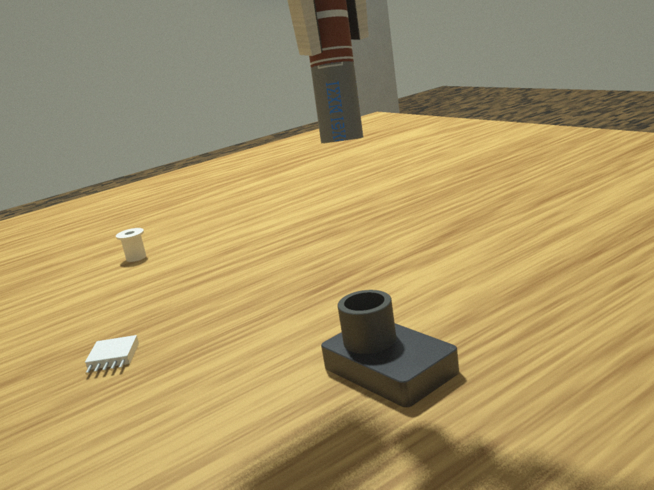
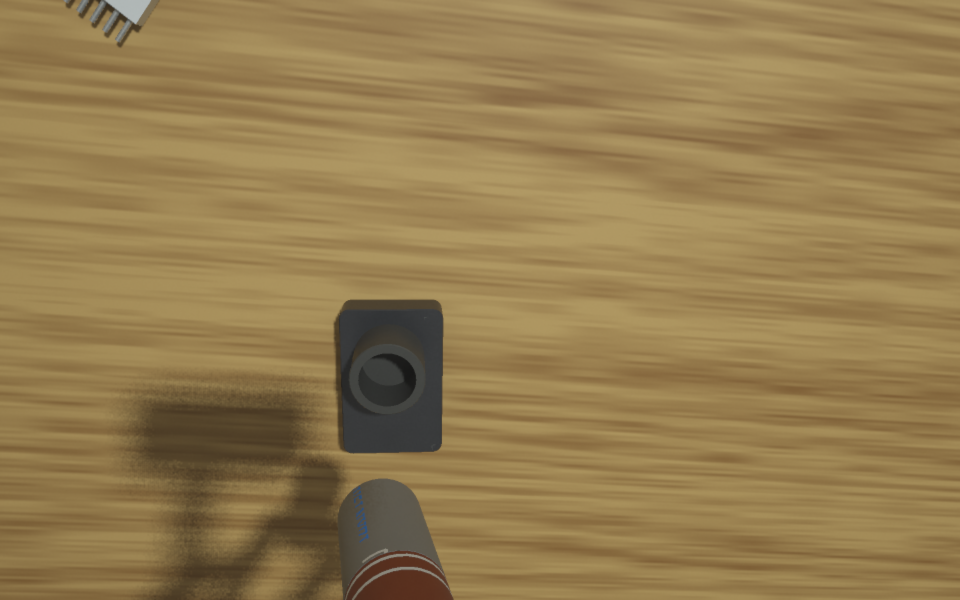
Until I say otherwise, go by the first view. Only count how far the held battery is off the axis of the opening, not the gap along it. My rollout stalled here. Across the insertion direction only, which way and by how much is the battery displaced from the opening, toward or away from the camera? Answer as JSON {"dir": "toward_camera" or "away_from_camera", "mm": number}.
{"dir": "away_from_camera", "mm": 0.7}

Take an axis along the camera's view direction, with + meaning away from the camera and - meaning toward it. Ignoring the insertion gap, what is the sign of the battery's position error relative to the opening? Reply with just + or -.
+

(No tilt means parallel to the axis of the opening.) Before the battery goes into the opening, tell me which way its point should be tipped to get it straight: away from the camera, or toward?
Away

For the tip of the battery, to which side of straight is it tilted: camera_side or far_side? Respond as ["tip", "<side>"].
["tip", "camera_side"]

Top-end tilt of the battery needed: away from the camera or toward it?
The top end needs tilting 12° toward the camera.
